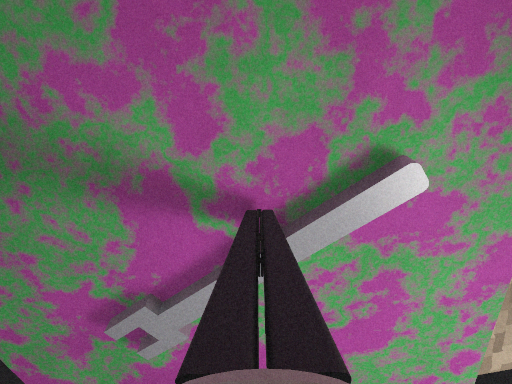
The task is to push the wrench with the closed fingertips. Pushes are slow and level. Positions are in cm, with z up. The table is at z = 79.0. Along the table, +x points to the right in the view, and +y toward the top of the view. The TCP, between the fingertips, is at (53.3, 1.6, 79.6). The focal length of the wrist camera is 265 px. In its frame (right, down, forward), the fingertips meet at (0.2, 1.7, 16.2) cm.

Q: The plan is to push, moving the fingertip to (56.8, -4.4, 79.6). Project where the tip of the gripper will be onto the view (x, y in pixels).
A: (307, 290)

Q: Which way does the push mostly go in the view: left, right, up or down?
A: down

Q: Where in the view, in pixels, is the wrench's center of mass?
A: (234, 277)

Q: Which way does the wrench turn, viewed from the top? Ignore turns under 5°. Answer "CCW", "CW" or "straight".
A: CW

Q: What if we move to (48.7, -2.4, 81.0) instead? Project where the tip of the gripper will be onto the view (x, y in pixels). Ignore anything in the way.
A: (186, 285)

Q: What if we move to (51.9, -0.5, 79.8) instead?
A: (236, 249)
